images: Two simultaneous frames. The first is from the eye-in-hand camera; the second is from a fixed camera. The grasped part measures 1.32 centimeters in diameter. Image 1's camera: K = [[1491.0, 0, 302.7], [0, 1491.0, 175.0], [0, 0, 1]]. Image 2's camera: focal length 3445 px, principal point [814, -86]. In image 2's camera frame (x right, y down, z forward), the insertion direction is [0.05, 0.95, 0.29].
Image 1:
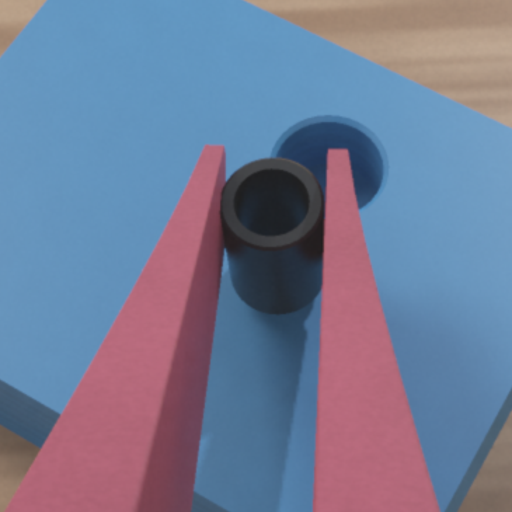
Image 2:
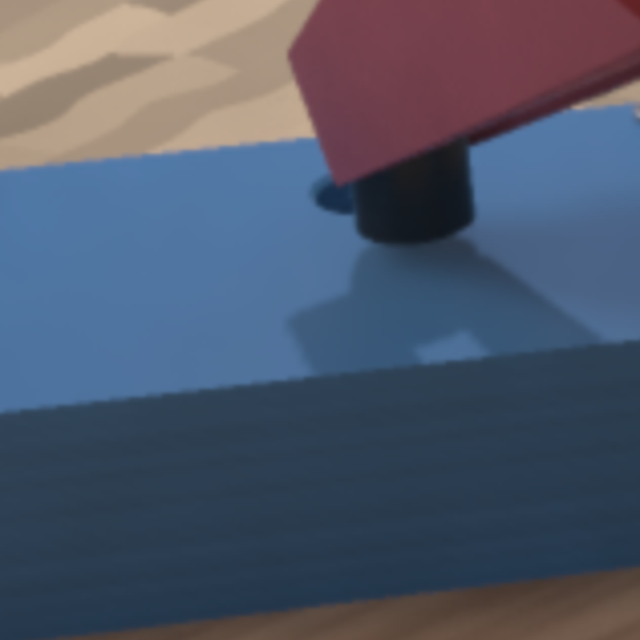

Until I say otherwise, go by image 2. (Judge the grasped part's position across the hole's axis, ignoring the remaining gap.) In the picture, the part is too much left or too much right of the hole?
Too much right
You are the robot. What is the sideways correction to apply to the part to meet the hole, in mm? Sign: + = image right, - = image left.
-3.1 mm
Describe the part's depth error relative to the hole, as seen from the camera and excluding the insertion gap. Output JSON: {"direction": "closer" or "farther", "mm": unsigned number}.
{"direction": "closer", "mm": 19.1}
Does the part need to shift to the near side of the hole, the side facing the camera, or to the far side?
far
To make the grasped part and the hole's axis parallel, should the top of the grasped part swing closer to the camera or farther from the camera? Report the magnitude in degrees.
farther, 1 deg
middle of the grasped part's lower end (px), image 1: [278, 270]
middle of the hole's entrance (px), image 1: [328, 166]
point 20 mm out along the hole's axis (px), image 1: [331, 92]
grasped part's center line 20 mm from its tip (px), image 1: [271, 202]
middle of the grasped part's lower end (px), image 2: [415, 220]
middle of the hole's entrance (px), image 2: [384, 186]
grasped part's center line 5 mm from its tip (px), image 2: [410, 177]
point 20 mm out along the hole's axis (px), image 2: [368, 21]
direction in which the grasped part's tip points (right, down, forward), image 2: [0.07, 0.95, 0.32]
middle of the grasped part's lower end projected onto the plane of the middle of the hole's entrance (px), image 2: [418, 246]
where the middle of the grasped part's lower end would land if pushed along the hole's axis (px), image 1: [278, 279]
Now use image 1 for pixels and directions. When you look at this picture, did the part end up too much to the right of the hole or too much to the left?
left
